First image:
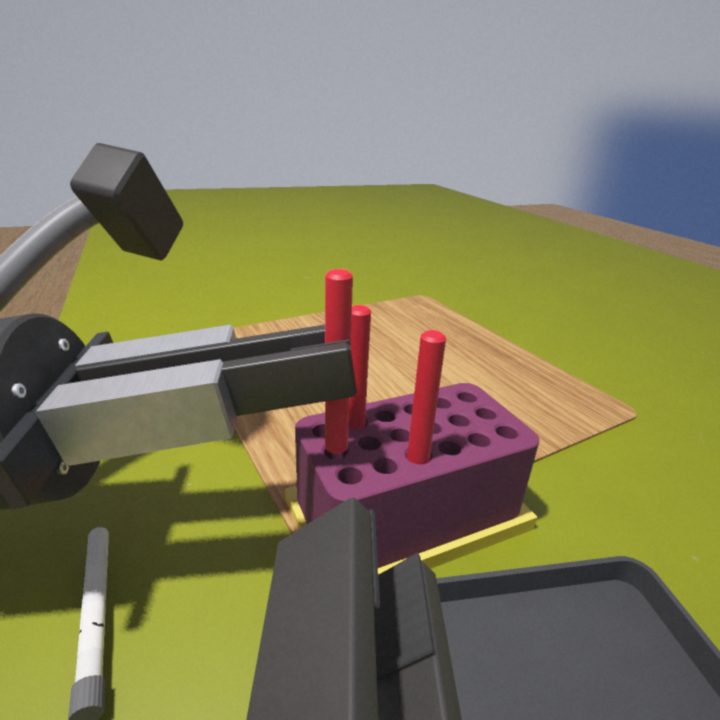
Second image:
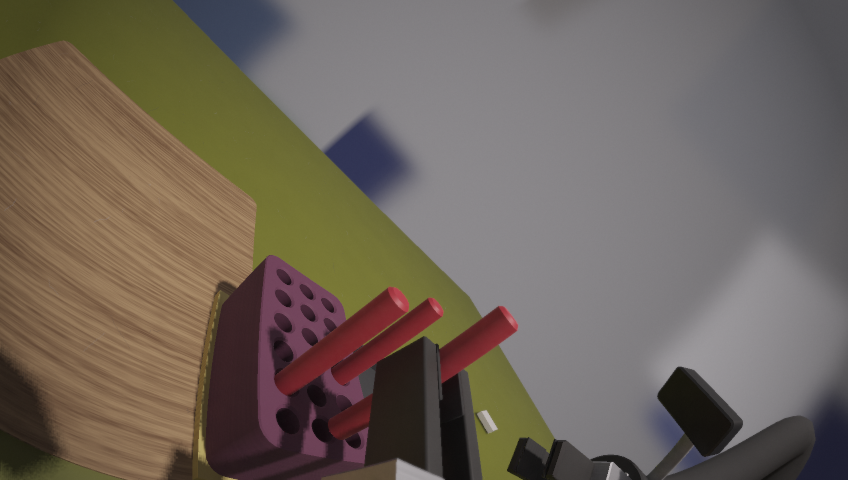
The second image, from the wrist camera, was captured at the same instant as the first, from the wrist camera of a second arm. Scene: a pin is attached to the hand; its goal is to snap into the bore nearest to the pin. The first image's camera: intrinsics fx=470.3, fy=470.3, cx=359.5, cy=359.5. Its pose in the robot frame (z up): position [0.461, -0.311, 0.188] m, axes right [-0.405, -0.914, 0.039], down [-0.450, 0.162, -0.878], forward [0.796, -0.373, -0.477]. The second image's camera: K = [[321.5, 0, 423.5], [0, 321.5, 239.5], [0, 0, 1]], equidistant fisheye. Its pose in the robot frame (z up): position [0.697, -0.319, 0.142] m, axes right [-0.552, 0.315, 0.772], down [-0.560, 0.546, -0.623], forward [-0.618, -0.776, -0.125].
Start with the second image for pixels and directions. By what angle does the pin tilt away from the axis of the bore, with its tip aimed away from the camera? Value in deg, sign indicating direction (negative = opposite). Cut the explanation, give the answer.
0.2
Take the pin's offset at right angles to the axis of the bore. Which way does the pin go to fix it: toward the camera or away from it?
Toward the camera, 2.0 mm.
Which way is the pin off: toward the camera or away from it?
Away from the camera, 2.0 mm.
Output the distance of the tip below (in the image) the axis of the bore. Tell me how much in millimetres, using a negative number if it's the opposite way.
2.3
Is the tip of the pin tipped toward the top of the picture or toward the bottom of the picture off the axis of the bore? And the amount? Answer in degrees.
0.0°
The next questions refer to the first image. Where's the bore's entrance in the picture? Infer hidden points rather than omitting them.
(335, 449)
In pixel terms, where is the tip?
(336, 448)
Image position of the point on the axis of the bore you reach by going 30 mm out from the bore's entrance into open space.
(336, 392)
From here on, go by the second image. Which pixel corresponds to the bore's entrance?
(324, 429)
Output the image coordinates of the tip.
(335, 429)
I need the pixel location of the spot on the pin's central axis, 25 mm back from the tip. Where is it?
(382, 403)
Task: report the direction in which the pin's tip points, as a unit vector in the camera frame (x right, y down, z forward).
[-0.77, 0.62, 0.13]
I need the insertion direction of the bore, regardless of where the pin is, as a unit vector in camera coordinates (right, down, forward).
[-0.77, 0.62, 0.13]
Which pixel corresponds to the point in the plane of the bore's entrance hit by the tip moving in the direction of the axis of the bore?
(330, 432)
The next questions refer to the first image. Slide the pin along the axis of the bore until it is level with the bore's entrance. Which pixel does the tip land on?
(336, 454)
